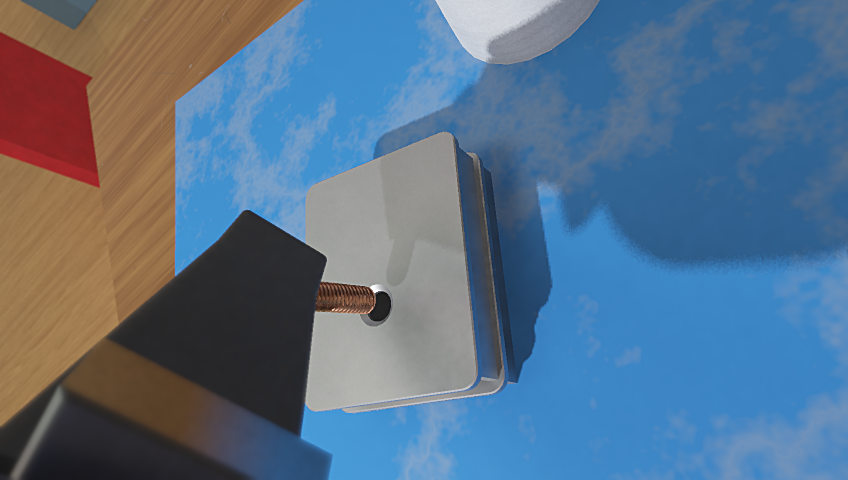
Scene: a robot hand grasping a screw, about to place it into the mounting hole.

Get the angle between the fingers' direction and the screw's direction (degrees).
49
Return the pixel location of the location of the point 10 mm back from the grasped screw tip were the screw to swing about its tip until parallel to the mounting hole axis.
(342, 293)
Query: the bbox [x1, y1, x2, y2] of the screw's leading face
[356, 286, 376, 314]
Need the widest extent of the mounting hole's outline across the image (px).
32
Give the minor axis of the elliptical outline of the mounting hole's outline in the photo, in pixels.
24
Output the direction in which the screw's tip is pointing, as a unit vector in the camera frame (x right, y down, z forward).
[0.61, 0.14, 0.78]
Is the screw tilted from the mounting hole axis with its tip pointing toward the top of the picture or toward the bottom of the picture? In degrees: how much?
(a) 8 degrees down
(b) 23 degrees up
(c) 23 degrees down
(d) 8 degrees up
d
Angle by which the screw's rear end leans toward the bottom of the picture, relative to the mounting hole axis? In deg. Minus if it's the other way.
8
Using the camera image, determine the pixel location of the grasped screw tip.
(366, 300)
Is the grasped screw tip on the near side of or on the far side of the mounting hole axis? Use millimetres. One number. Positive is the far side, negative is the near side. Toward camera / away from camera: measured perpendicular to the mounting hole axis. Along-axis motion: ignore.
-4.1
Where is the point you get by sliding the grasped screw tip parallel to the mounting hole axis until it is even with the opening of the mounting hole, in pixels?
(386, 306)
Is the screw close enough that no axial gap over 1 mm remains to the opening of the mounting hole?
No
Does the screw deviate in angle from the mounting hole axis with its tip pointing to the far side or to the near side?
Near side
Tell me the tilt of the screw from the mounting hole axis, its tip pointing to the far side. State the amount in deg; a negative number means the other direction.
-2
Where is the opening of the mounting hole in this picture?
(375, 305)
